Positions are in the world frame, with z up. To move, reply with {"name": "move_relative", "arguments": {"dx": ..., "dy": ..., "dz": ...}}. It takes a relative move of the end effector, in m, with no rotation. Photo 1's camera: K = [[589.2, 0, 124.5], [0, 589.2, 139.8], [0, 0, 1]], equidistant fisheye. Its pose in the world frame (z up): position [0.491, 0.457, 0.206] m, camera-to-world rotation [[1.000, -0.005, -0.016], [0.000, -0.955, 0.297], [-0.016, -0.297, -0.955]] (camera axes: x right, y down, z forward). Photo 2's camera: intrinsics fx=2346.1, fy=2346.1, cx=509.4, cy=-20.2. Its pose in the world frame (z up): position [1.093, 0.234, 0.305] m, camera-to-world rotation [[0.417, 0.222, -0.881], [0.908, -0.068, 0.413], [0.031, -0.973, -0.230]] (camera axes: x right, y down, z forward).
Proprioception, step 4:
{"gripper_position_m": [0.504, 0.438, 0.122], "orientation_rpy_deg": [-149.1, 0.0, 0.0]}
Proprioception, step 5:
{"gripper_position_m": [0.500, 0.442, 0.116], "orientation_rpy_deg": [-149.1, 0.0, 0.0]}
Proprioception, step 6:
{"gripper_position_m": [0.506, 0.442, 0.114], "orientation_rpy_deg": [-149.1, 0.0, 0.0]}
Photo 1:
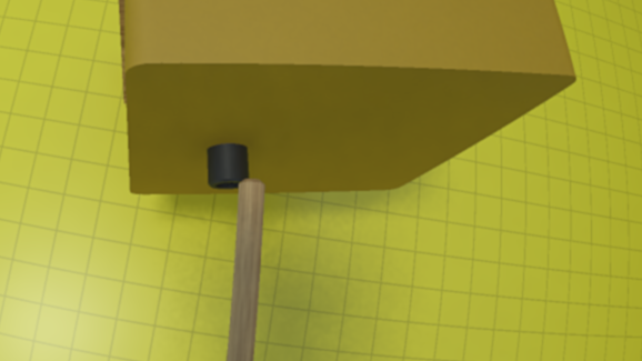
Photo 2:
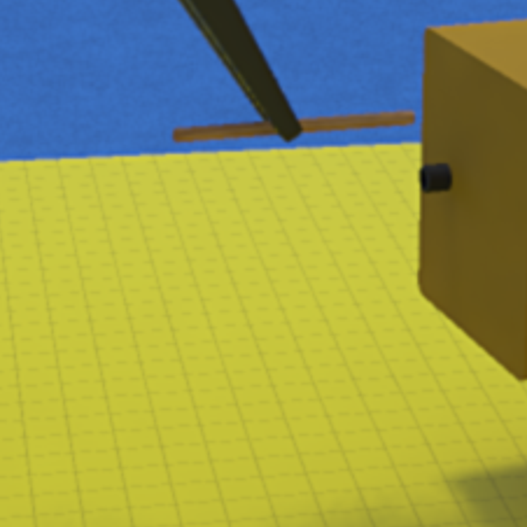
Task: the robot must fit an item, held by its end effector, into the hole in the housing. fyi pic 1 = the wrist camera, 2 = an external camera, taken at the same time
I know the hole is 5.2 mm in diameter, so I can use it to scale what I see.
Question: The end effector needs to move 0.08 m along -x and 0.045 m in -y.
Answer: {"name": "move_relative", "arguments": {"dx": -0.080, "dy": -0.045, "dz": 0.000}}
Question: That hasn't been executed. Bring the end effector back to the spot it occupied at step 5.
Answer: {"name": "move_relative", "arguments": {"dx": -0.006, "dy": 0.000, "dz": 0.002}}
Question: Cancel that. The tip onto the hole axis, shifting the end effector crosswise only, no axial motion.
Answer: {"name": "move_relative", "arguments": {"dx": -0.001, "dy": 0.000, "dz": -0.019}}
